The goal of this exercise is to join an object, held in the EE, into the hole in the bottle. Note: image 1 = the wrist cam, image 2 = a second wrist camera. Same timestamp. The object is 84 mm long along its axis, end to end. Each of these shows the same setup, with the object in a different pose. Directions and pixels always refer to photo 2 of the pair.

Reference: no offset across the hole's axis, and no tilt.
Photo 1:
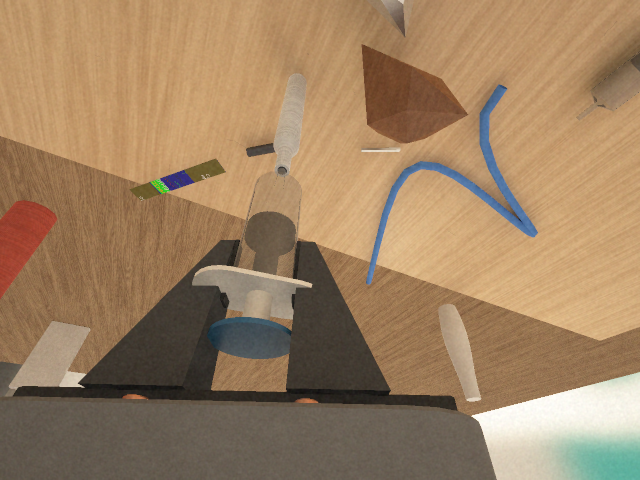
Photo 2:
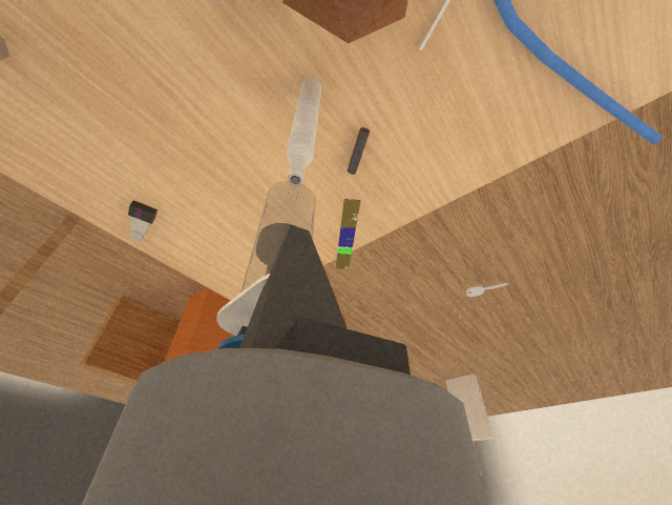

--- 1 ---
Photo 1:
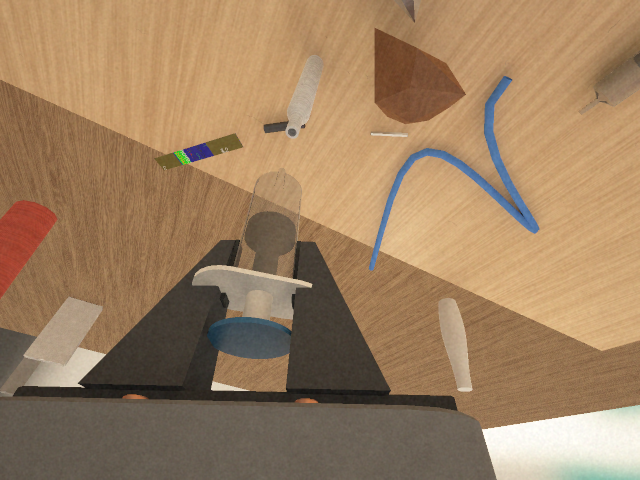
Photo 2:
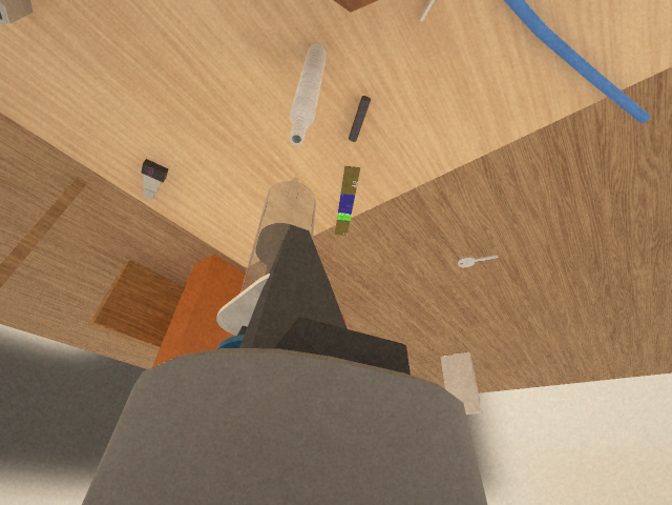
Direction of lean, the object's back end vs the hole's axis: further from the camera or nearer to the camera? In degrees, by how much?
nearer, 5°
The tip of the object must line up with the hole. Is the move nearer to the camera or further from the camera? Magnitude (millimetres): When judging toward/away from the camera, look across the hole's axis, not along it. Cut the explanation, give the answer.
nearer, 1 mm
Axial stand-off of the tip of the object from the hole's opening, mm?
30 mm

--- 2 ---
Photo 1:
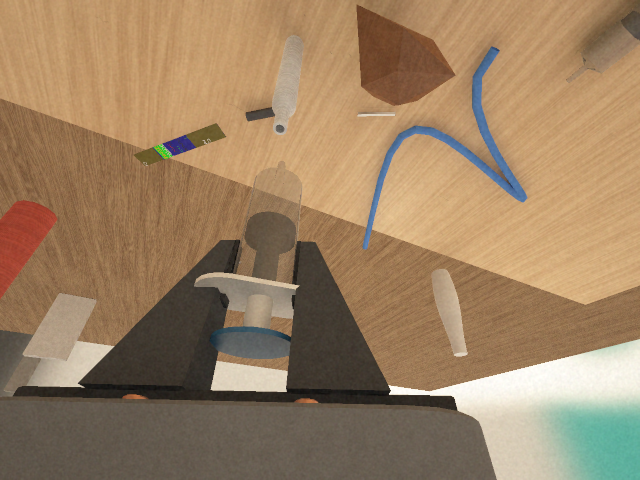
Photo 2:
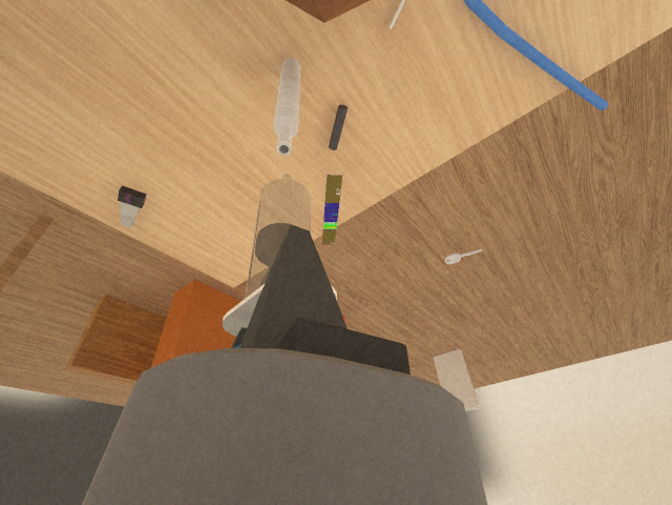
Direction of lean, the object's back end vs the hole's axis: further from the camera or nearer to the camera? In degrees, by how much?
0°
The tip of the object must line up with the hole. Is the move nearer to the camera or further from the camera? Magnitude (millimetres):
further, 3 mm
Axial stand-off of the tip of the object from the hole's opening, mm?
26 mm
